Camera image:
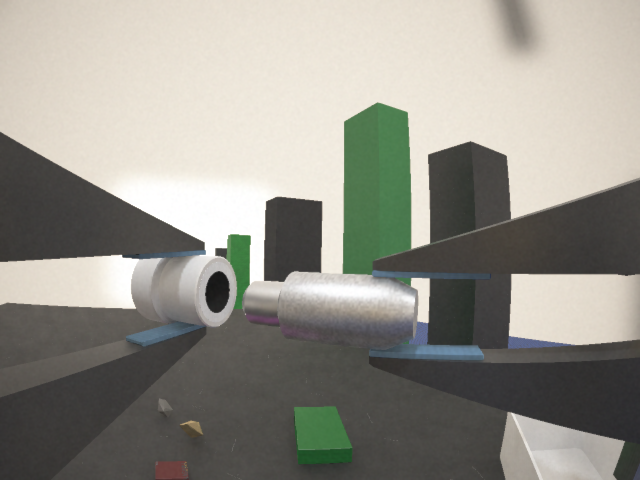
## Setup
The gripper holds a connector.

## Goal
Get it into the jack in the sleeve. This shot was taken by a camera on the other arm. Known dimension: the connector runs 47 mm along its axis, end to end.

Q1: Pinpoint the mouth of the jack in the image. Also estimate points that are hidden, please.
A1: (218, 292)

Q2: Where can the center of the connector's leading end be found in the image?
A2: (250, 301)

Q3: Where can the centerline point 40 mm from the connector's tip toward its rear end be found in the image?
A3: (388, 312)

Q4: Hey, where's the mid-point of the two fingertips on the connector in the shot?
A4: (372, 311)

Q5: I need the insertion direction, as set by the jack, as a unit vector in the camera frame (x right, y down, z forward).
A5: [-0.93, -0.02, 0.36]

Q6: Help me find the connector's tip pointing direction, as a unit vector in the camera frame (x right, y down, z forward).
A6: [-0.93, -0.01, 0.37]

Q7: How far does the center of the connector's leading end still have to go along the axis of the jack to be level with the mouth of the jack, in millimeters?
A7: 12 mm

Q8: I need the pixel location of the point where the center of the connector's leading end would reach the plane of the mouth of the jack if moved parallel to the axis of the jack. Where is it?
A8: (217, 297)

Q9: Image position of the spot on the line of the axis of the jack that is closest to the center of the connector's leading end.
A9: (251, 295)

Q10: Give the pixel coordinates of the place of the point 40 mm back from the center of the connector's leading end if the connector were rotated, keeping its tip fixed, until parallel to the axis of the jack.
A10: (388, 313)

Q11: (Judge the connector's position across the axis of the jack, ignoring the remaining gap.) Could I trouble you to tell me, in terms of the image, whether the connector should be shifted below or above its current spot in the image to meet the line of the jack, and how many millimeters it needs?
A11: Above, 2 mm

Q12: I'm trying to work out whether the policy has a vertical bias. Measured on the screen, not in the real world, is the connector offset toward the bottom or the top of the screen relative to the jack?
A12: Bottom
